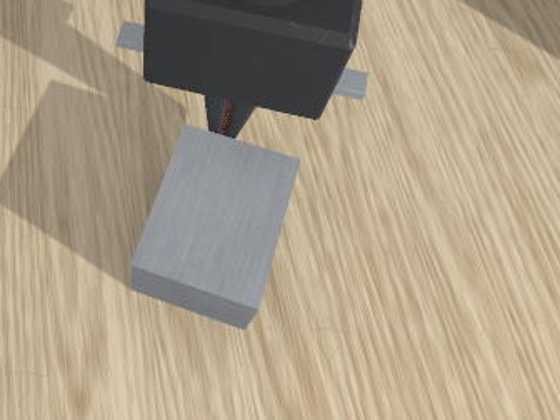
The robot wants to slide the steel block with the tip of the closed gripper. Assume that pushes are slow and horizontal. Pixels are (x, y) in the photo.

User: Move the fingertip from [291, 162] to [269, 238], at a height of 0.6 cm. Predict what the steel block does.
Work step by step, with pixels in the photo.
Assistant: In the photo, it goes mostly down.
The center of mass is at [214, 226]. Projected to the push's height, it's at [211, 236].
The push's line passes right of the center of mass.
Pushing down, right of the center of mass, turns it clockwise.
Answer: It slides, and turns clockwise by about 30° (seen from above).
